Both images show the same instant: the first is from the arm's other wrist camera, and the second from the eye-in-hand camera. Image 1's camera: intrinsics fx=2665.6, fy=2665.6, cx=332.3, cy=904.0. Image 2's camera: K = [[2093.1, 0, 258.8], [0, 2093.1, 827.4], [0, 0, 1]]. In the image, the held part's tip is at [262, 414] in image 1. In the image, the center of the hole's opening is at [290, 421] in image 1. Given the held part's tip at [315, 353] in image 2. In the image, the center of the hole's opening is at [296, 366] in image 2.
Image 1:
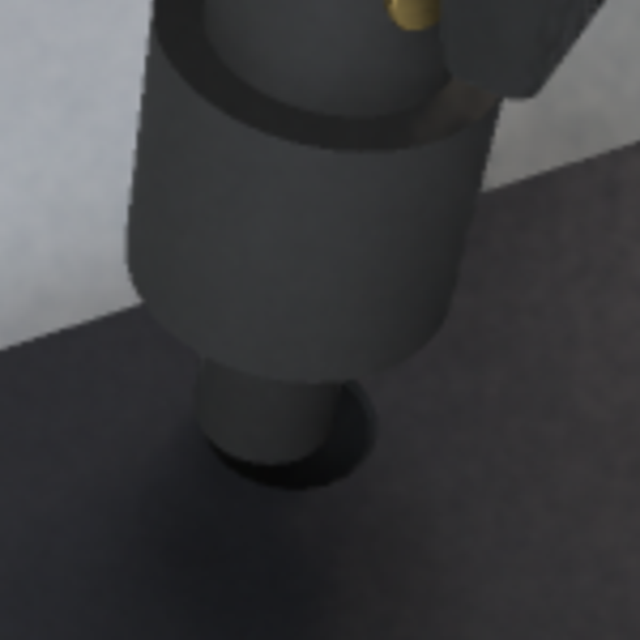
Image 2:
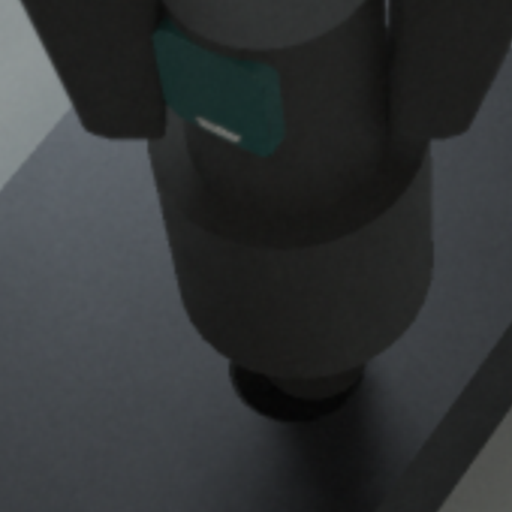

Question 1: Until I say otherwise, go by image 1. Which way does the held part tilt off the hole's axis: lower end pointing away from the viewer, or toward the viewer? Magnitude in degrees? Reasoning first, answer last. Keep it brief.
If it were straight, the held part would be seen about 41° from end-on
It's seen about 45° from end-on
Its back end leans 45 - 41 = 4° away from the viewer, so its lower end points toward the viewer
So: 4 deg toward

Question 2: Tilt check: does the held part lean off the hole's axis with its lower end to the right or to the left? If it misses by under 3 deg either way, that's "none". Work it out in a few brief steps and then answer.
Lower end at [262, 414]
30 mm back along its center line: [328, 55]
If it were straight, that would be at [288, 70]
The difference has a component of 39.0 px to the right
At about 17.11 px/mm, that's 39.0 / 17.11 = 2.3 mm
Its back end leans asin(2.3 / 30) = 4° that way, so its lower end points to the left
So: left
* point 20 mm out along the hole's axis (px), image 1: [309, 205]
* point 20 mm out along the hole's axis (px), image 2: [288, 217]
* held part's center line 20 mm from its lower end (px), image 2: [299, 221]
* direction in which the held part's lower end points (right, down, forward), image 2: [0.09, 0.31, 0.95]
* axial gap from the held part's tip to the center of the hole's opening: 0.6 mm
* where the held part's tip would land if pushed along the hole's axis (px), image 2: [315, 357]
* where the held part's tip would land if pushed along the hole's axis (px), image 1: [262, 419]
